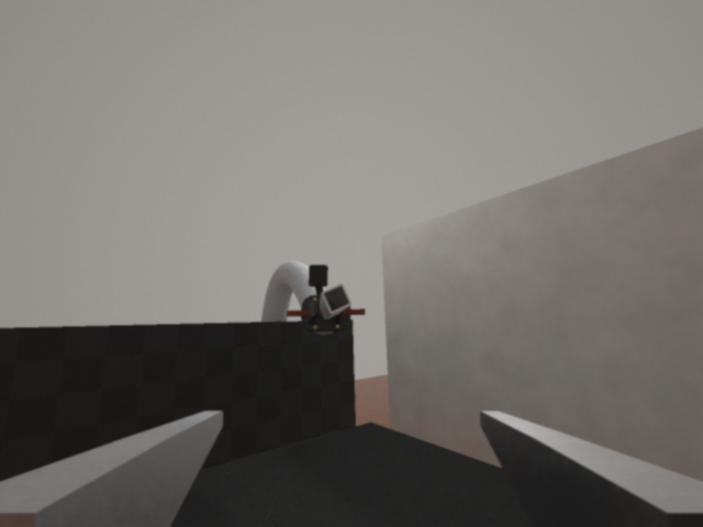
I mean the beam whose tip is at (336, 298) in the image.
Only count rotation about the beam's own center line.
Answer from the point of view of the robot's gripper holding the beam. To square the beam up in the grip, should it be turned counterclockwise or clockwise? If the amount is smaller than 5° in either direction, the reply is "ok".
counterclockwise

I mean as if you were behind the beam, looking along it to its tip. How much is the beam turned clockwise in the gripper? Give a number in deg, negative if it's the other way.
23
